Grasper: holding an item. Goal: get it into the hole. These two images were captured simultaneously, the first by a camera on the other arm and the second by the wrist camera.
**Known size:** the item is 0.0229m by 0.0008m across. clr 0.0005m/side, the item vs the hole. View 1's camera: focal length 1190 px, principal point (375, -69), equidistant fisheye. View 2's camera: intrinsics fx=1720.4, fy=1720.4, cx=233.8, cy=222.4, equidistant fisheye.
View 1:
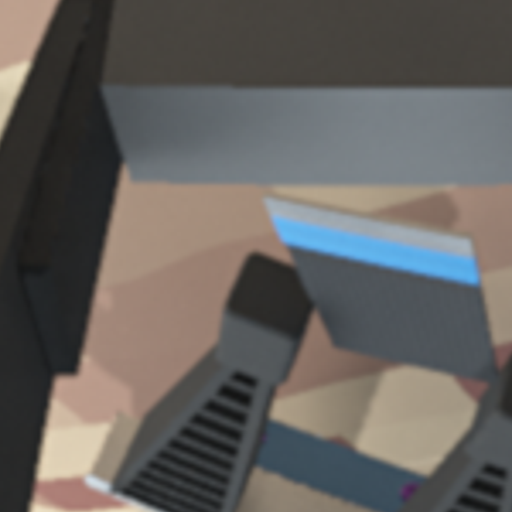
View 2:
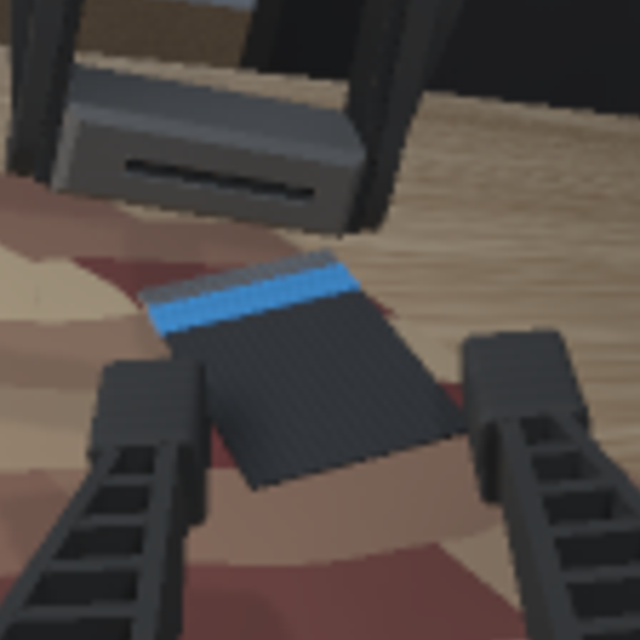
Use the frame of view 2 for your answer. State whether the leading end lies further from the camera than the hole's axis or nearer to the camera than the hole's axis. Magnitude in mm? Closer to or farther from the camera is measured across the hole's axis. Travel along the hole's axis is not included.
1.9 mm further
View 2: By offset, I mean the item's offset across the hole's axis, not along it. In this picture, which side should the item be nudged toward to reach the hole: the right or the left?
It should be nudged toward the right.
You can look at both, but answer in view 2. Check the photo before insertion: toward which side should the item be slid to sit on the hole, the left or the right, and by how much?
The right, 1.6 mm
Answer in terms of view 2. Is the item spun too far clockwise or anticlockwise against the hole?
anticlockwise
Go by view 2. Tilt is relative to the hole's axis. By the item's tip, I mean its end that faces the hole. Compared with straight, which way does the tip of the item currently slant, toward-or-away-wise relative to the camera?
Toward the camera
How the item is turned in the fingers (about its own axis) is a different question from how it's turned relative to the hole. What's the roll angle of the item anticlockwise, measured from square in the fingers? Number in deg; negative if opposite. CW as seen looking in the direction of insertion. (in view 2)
-1
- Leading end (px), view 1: (364, 215)
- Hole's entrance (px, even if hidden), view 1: (370, 131)
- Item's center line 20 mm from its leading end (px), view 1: (393, 299)
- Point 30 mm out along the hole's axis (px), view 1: (368, 277)
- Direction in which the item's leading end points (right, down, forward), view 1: [-0.16, -0.69, -0.71]
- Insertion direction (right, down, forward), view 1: [0.01, -0.67, -0.74]
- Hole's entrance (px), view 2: (220, 182)
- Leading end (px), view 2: (235, 272)
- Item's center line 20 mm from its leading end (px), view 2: (294, 357)
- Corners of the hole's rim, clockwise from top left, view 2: (127, 159), (314, 190), (310, 203), (124, 173)
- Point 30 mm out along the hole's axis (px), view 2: (257, 296)
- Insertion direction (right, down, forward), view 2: [-0.14, -0.43, 0.89]
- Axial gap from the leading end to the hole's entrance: 20.0 mm
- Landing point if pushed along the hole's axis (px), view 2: (212, 198)
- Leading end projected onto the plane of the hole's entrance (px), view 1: (364, 108)
